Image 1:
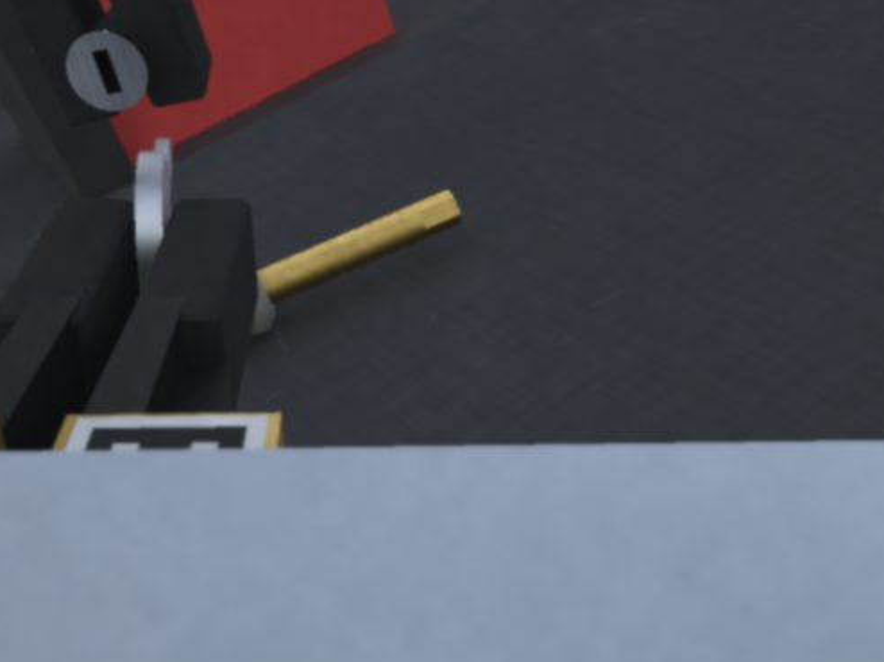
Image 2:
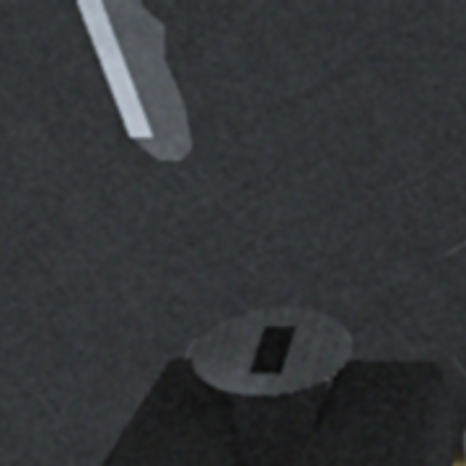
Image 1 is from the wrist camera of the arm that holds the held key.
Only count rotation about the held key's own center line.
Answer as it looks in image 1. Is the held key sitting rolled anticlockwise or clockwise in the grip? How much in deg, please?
Clockwise, 4.0°
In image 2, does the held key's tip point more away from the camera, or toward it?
Away
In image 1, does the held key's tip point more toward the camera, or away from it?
Away
